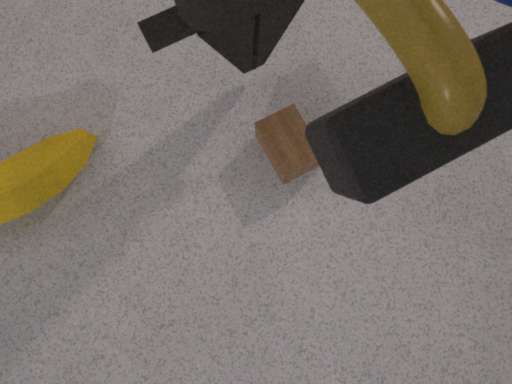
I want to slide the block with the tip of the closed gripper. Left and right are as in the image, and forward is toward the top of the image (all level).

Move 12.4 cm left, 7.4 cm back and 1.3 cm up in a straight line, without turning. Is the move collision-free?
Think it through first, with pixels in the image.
Path of the gripper's tip: (252, 67) to (28, 174)
Height above the table: 0.9 cm to 2.2 cm
After 10.9 cm, a finger hits the banana at (75, 147).
Answer: No
